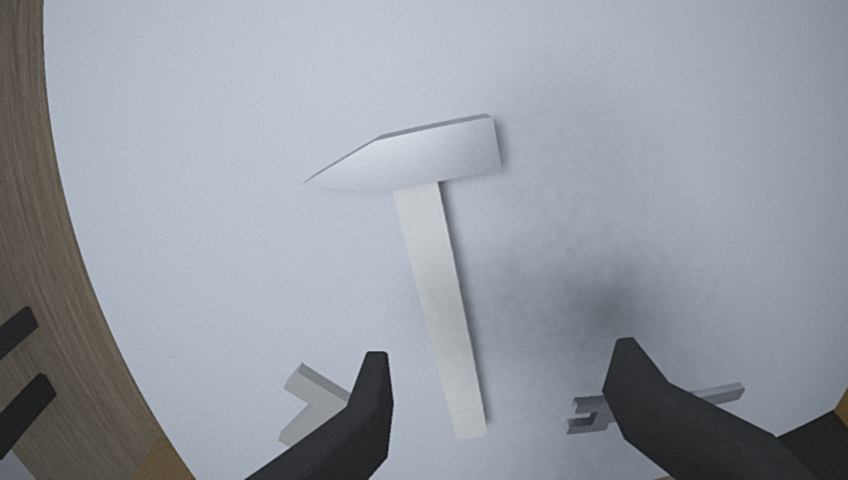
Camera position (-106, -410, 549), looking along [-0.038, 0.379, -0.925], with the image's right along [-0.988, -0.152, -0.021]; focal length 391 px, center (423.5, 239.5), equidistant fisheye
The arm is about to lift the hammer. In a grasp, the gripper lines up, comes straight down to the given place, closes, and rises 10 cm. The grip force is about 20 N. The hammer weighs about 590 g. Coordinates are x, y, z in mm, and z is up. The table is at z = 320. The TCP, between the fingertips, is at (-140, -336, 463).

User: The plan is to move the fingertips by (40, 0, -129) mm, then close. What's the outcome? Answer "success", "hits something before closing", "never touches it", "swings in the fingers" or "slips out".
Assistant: success
